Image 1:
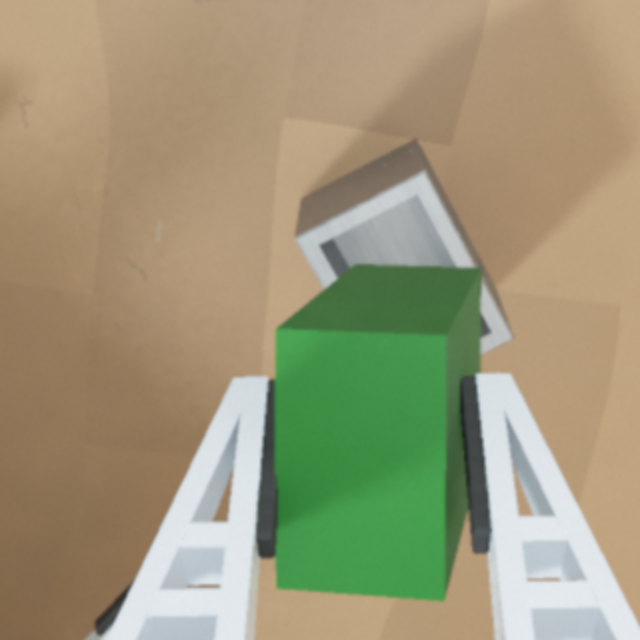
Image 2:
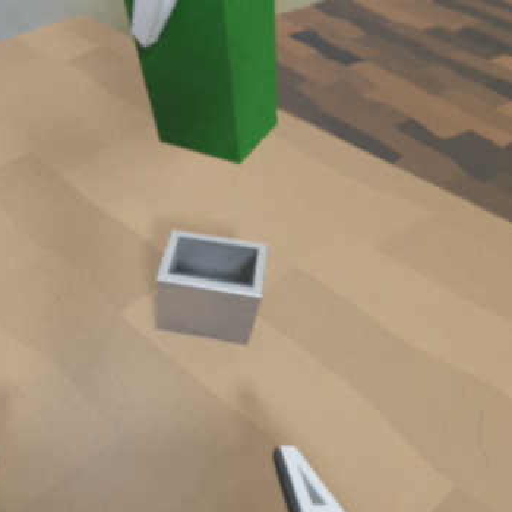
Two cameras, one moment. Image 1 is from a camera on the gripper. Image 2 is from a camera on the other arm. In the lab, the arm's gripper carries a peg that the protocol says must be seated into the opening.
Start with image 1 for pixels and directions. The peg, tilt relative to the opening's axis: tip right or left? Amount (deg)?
Right, 10°

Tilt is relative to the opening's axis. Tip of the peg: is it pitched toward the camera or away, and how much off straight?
Away, 11°

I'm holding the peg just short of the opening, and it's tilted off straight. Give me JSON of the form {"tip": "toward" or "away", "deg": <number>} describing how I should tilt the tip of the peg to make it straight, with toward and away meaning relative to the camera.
{"tip": "toward", "deg": 11}
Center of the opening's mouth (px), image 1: (406, 289)

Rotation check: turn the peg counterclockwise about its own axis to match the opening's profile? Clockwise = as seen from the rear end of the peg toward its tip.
Yes
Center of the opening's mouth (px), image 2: (214, 260)
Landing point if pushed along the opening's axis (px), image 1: (403, 262)
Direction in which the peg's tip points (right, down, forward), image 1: [0.15, -0.05, 0.99]
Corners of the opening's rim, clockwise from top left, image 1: (318, 245), (417, 193), (492, 332), (395, 381)
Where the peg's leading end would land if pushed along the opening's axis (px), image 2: (201, 254)
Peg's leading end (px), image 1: (417, 363)
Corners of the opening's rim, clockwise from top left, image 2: (178, 235), (259, 248), (253, 288), (167, 273)

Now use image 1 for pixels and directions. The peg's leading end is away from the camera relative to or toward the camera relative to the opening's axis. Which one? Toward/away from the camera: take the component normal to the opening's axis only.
Toward

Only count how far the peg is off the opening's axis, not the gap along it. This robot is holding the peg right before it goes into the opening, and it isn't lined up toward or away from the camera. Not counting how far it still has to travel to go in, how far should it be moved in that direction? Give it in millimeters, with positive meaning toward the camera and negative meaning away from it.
-5 mm
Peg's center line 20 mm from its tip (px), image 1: (393, 404)
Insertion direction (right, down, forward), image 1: [-0.04, -0.21, 0.98]
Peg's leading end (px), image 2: (216, 133)

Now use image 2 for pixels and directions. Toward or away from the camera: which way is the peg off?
Away from the camera
